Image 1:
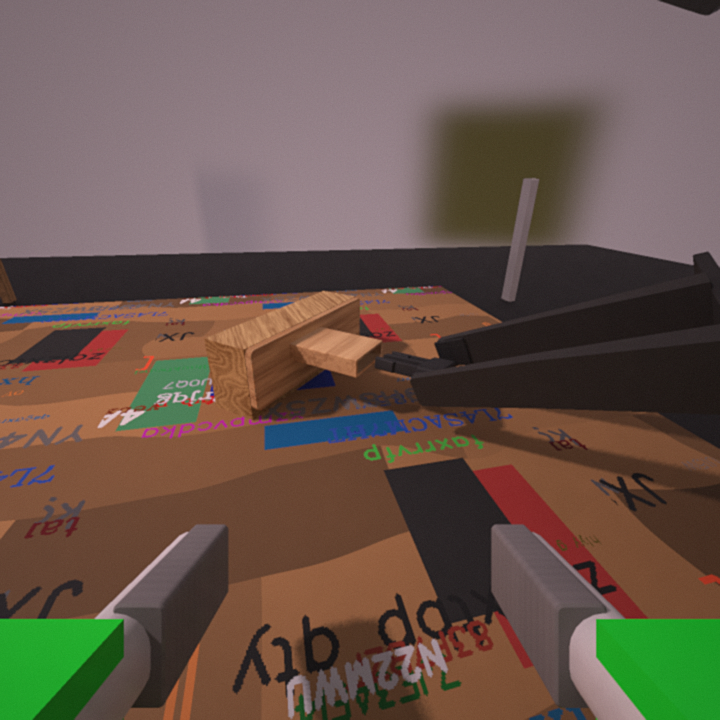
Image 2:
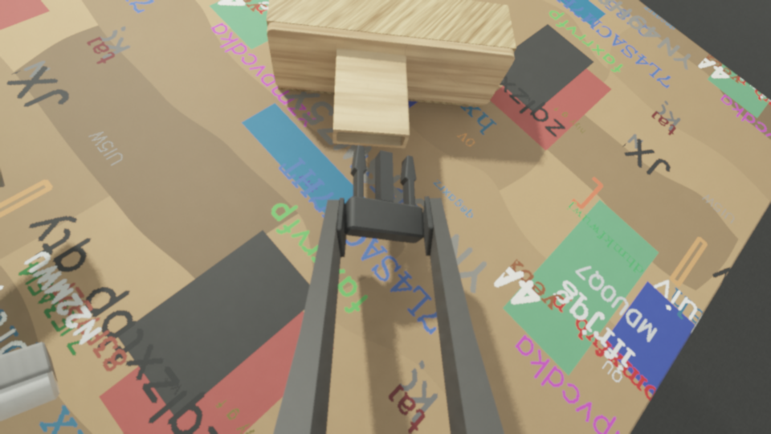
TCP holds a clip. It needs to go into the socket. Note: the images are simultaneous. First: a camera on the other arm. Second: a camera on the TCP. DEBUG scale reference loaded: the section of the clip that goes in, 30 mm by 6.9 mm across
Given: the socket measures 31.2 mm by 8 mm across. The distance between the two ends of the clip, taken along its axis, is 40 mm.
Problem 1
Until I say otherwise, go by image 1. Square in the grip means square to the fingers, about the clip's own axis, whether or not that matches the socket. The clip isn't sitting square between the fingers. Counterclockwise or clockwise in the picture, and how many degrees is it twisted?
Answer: Clockwise, 22°
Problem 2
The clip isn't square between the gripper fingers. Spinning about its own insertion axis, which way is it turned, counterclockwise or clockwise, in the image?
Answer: clockwise
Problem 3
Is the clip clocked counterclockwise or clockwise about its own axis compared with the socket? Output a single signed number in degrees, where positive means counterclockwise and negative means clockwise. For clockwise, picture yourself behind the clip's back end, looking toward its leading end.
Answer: -14
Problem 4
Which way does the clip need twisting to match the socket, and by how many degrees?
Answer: Counterclockwise, 14°
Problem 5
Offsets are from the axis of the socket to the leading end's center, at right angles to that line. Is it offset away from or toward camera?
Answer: Away
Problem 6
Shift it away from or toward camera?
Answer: Toward
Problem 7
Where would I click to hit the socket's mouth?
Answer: (369, 358)
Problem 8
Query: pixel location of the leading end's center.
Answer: (384, 359)
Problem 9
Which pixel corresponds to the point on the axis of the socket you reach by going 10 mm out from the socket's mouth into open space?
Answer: (384, 361)
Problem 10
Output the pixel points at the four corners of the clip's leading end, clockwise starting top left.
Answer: (375, 356), (393, 351), (392, 361), (374, 368)
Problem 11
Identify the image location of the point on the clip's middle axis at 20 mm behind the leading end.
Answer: (415, 366)
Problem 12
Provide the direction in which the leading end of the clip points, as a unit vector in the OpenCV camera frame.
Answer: [-0.88, -0.21, 0.43]
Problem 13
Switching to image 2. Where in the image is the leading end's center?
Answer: (383, 154)
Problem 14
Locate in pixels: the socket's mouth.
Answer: (370, 139)
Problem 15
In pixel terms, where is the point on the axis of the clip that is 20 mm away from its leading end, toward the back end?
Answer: (384, 193)
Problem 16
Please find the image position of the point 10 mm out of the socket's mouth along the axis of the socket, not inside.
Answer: (370, 157)
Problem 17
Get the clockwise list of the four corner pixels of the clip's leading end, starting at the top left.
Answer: (358, 144), (413, 156), (407, 163), (353, 152)
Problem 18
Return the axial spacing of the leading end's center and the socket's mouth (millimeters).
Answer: 6.9
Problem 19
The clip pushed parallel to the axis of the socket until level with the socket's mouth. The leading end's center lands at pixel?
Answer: (383, 141)
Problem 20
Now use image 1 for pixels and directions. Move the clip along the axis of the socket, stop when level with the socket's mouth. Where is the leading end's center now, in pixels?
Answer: (374, 356)
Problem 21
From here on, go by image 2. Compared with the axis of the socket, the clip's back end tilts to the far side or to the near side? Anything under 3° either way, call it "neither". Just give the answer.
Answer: neither
